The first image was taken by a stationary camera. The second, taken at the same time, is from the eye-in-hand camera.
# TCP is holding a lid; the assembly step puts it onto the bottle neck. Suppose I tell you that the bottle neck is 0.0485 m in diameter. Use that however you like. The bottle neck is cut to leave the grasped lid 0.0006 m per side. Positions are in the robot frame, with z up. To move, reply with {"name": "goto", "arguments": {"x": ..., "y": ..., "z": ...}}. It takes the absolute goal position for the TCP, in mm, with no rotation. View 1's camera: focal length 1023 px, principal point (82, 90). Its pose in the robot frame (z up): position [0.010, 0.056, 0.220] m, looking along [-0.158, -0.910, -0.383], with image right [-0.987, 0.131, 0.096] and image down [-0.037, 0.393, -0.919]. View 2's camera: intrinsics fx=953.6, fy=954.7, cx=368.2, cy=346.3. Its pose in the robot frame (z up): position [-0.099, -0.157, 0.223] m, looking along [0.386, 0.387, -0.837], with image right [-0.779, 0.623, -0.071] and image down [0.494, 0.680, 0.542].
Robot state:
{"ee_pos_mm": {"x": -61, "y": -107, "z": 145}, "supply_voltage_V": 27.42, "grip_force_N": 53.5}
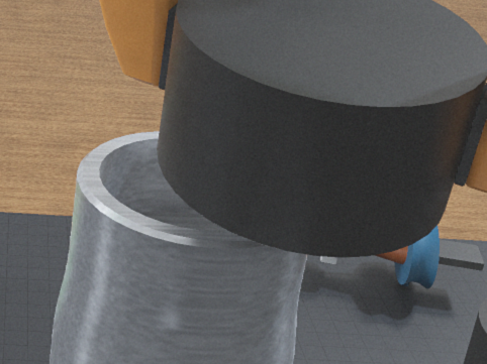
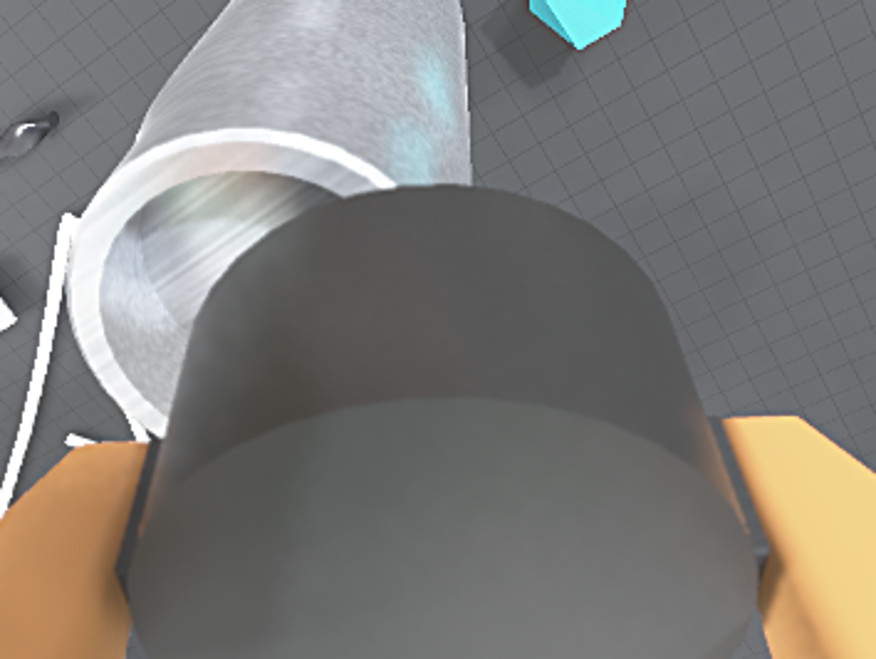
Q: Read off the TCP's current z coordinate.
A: 145 mm
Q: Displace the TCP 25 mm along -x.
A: {"name": "goto", "arguments": {"x": -86, "y": -107, "z": 145}}
